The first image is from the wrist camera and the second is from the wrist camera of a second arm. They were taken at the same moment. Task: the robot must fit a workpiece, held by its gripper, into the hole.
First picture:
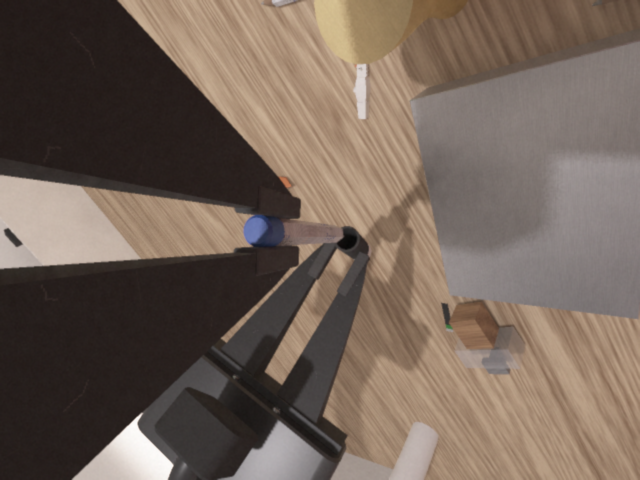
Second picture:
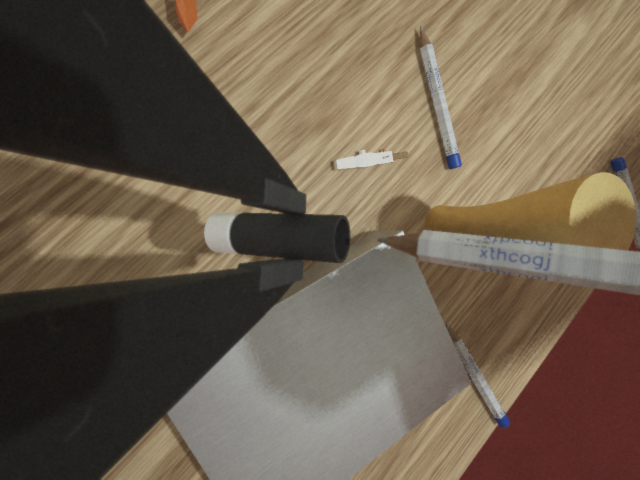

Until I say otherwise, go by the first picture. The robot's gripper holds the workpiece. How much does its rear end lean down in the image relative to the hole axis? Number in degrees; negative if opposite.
11
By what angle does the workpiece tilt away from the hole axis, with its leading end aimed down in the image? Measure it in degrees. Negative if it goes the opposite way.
-11
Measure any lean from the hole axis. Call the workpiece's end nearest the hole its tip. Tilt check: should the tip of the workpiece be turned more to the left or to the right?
left
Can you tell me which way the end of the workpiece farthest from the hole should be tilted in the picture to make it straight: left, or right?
Right
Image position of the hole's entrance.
(346, 238)
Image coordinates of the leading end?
(342, 233)
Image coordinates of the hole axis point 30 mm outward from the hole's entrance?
(336, 229)
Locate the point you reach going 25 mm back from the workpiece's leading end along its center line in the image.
(331, 233)
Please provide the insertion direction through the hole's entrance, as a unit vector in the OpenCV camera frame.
[0.28, 0.18, 0.94]
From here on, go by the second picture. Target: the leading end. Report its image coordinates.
(377, 239)
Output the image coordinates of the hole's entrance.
(342, 239)
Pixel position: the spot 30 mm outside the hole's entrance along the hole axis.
(426, 243)
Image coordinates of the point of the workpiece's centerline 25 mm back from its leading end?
(451, 249)
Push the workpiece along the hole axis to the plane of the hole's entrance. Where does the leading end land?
(343, 237)
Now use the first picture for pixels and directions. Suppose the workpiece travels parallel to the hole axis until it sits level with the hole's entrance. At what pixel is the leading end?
(346, 237)
